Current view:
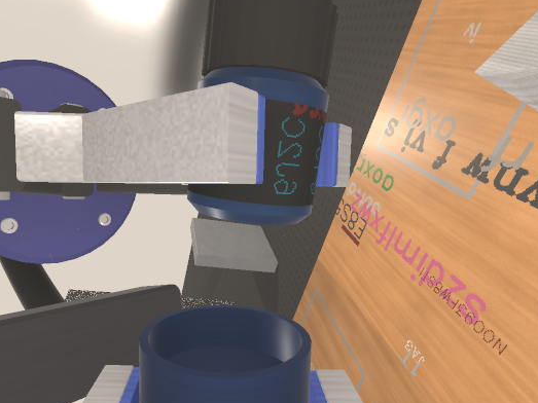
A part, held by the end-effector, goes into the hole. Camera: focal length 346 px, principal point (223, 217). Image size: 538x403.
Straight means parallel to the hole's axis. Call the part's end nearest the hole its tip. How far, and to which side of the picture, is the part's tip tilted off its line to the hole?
5° to the left
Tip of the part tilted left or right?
Left
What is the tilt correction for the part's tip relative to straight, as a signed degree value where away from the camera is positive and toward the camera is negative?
-5°
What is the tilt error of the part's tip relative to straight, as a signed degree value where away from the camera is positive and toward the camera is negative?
+5°
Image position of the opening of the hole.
(225, 333)
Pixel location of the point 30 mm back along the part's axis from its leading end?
(266, 57)
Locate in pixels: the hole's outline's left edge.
(150, 330)
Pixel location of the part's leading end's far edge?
(246, 206)
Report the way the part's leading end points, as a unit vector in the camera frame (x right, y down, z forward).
[-0.11, 0.98, 0.18]
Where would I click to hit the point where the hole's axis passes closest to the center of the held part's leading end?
(227, 213)
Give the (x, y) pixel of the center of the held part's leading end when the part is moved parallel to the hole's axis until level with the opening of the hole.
(244, 335)
